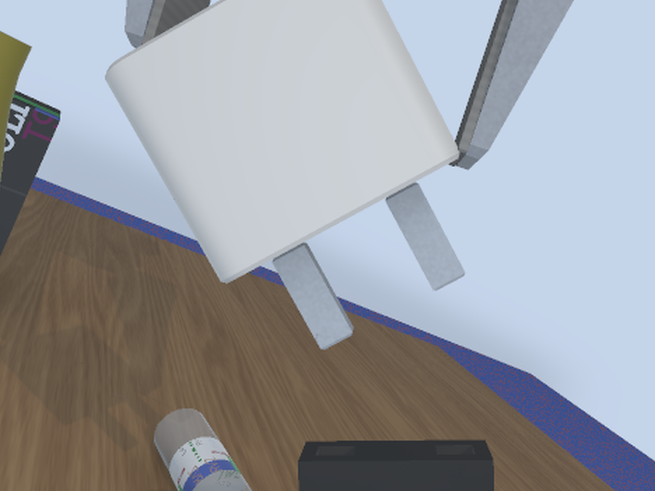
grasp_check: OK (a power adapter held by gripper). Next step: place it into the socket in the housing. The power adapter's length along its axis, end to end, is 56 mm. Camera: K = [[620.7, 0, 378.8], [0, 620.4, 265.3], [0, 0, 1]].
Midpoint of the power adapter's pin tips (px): (393, 311)
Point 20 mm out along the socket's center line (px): (393, 343)
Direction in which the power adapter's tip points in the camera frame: [0.47, 0.87, 0.10]
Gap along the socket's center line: 26 mm
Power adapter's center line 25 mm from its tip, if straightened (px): (391, 168)
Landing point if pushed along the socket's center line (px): (395, 458)
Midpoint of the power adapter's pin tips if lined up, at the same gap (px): (393, 308)
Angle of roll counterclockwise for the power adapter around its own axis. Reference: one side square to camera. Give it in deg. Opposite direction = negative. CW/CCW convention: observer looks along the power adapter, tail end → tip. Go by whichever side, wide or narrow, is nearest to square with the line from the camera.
-5
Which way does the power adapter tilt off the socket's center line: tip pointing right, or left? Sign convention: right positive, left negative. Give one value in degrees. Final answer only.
27
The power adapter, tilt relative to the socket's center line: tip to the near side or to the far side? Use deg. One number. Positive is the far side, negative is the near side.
3
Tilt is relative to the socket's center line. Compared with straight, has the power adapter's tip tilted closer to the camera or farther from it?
Farther from the camera.
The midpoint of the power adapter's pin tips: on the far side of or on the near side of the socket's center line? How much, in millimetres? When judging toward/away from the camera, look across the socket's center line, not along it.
4 mm to the near side
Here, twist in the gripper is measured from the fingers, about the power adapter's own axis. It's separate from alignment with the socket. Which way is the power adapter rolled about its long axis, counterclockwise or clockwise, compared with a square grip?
Counterclockwise
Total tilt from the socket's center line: 27°
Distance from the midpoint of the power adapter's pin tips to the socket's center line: 4 mm
